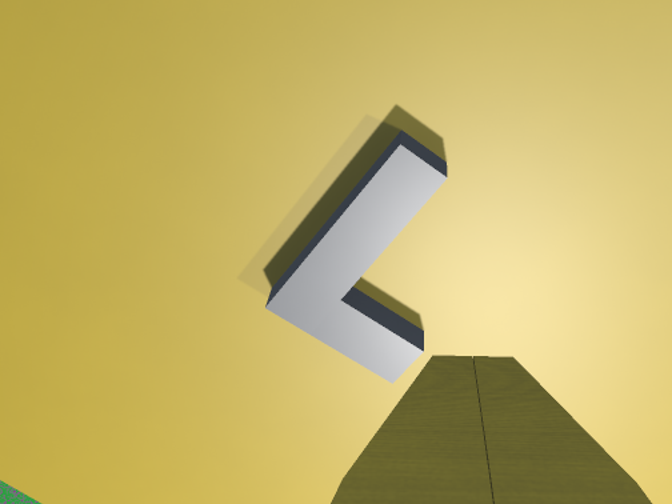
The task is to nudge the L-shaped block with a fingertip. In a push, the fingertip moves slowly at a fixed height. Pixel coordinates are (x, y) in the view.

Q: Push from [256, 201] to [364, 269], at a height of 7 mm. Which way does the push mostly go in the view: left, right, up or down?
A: right

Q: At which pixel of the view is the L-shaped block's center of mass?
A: [358, 268]

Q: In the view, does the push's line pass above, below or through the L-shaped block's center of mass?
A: Through it

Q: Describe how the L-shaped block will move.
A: It slides along with almost no turn.
